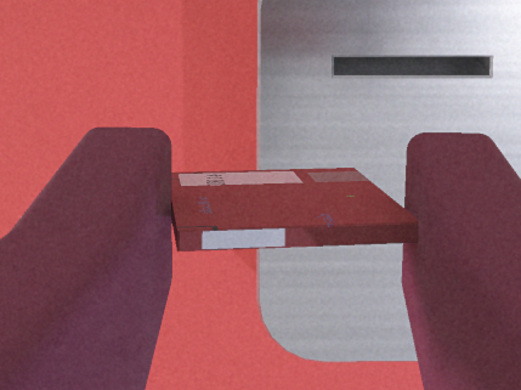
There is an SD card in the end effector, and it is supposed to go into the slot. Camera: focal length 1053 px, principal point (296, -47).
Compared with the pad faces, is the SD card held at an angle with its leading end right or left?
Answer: Left
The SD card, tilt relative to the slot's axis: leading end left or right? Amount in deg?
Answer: Left, 9.5 degrees
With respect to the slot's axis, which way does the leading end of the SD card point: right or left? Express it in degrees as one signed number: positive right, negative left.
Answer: -9.5
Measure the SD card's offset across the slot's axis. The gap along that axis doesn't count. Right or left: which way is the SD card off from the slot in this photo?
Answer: It's off to the left.
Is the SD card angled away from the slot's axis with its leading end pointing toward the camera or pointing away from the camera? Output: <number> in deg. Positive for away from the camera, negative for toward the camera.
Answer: 7.9
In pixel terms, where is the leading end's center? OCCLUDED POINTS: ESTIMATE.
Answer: (261, 177)
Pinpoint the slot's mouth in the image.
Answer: (412, 66)
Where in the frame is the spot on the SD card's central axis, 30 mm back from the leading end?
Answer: (298, 232)
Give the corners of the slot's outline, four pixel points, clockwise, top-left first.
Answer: (334, 57), (490, 57), (490, 75), (334, 75)
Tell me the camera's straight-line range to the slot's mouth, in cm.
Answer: 16.8 cm
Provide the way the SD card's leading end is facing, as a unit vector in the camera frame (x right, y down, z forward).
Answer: [-0.16, 0.03, 0.99]
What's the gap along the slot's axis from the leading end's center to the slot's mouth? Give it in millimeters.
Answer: 33.1 mm
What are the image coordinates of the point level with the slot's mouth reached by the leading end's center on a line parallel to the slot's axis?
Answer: (262, 104)
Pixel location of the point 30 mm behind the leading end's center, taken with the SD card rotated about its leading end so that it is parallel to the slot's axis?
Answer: (259, 284)
